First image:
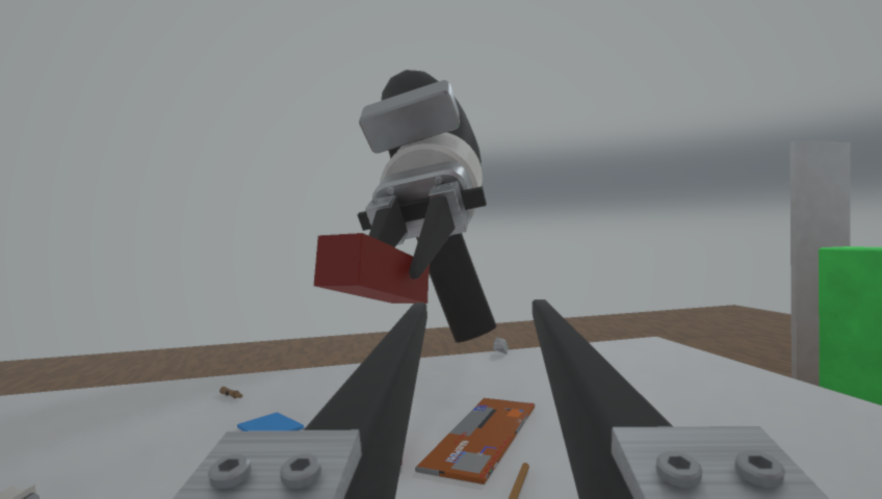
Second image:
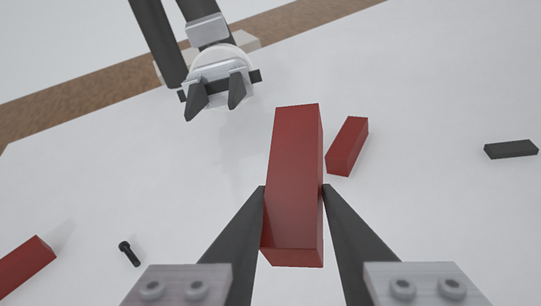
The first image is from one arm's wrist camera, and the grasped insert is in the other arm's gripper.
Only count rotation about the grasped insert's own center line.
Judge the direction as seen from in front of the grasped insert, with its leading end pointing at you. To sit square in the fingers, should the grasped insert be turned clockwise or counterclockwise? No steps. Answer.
counterclockwise
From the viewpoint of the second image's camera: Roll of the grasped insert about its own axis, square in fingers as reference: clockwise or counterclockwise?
counterclockwise
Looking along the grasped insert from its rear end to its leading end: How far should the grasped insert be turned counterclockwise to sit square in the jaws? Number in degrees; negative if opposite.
-9
